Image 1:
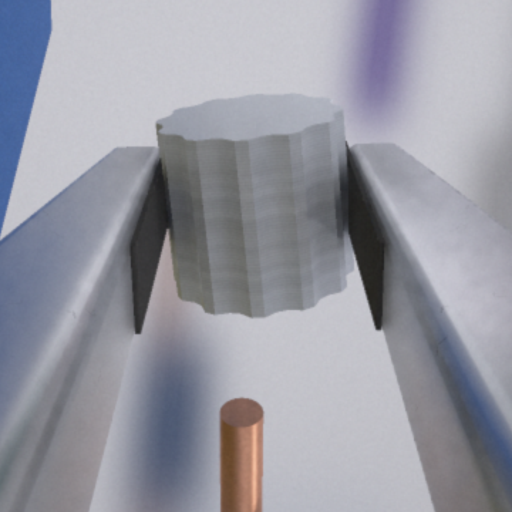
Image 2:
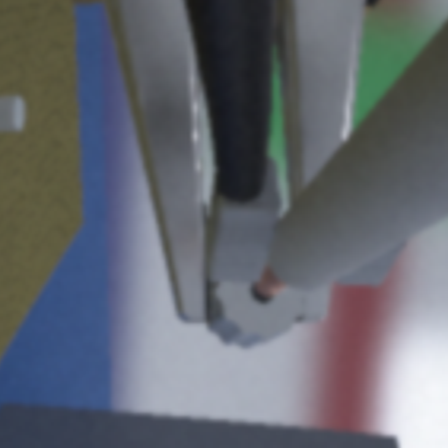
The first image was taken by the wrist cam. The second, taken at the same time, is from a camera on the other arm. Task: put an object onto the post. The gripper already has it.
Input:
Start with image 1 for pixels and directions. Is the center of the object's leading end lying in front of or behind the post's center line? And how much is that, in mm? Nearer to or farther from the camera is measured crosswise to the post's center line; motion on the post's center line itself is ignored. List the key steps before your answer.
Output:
Image 1: leading end at [263, 272], post at [241, 412]
Image 2: leading end at [262, 290], post at [268, 282]
Let g be the gap along the axis, d the offset away from image 1's camera, and s the offset to the right in image 1
s ≈ 2.9 mm
In image 1 it looks 17.3 mm out along the axis: 0.78 g + 0.62 d - 0.01 s = 17.3
In image 2 it looks 0.7 mm across the axis (down is positive): 0.77 d + 0.64 s = 0.7
Solving: g = 23.4 mm, d = -1.5 mm
Answer: 1.5 mm in front

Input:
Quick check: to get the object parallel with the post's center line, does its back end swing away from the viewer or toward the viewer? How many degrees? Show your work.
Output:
Leading end at [263, 272]
20 mm back along its center line: [250, 129]
If it were straight, that would be at [265, 132]
The difference has a component of 3.0 px away from the viewer
At about 2.46 px/mm, that's 3.0 / 2.46 = 1.2 mm
Its back end leans asin(1.2 / 20) = 3° that way, so its leading end points toward the viewer
Answer: 3 degrees toward

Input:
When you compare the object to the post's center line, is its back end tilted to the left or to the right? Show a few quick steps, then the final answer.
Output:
Leading end at [263, 272]
20 mm back along its center line: [250, 129]
If it were straight, that would be at [265, 132]
The difference has a component of 15.3 px to the left
At about 7.75 px/mm, that's 15.3 / 7.75 = 2.0 mm
Its back end leans asin(2.0 / 20) = 6° that way, so its leading end points to the right
Answer: left
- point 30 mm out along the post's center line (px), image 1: [242, 221]
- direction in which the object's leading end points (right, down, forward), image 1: [0.09, 0.98, 0.20]
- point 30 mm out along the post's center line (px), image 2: [247, 299]
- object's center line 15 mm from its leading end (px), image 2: [247, 301]
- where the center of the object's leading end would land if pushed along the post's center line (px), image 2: [281, 275]
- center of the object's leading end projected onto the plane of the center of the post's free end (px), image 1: [262, 419]
